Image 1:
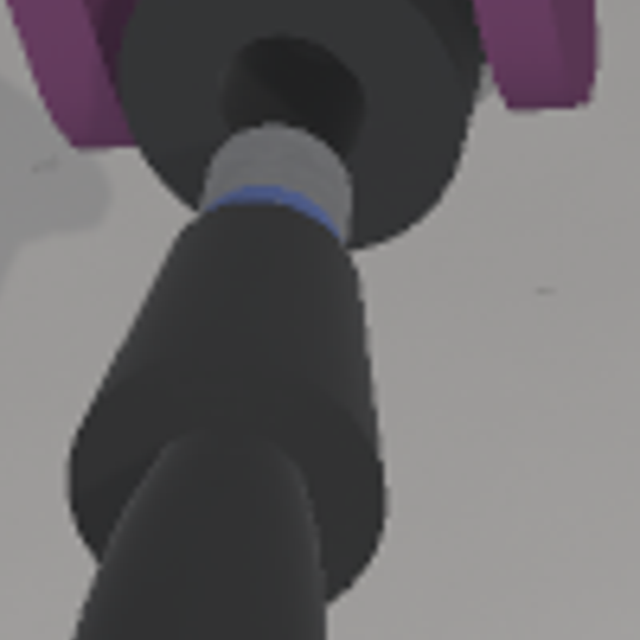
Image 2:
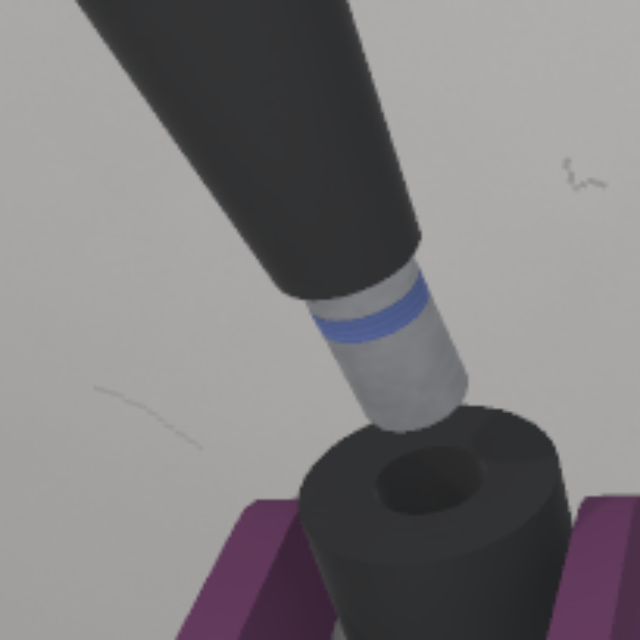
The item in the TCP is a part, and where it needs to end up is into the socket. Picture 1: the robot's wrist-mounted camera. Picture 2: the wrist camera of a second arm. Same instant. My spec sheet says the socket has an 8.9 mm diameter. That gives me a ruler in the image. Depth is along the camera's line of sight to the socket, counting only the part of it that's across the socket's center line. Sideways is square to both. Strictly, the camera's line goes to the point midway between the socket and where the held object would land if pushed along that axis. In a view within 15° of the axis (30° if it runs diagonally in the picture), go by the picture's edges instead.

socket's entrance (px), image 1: [292, 104]
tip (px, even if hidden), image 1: [279, 190]
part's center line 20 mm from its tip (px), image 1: [253, 347]
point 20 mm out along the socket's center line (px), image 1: [231, 284]
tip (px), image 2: [418, 397]
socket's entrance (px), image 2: [430, 479]
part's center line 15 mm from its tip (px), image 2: [337, 233]
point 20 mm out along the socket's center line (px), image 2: [364, 255]
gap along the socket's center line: 6.6 mm
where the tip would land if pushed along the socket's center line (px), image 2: [437, 464]
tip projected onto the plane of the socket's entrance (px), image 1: [298, 134]
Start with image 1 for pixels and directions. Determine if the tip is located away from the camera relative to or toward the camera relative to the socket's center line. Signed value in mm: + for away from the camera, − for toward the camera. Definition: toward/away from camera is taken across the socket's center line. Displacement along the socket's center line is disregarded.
1.8
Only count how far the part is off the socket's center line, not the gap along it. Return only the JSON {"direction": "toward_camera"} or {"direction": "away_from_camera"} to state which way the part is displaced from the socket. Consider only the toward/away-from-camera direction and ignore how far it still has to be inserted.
{"direction": "away_from_camera"}
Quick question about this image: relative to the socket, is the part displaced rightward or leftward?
It's displaced rightward.
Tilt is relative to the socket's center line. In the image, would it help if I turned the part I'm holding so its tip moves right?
Yes
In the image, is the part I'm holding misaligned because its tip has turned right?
No
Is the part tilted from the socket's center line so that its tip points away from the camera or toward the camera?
away
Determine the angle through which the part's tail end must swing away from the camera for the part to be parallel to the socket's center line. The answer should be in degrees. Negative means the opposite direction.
8
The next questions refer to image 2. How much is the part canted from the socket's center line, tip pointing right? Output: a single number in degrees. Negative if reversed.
9
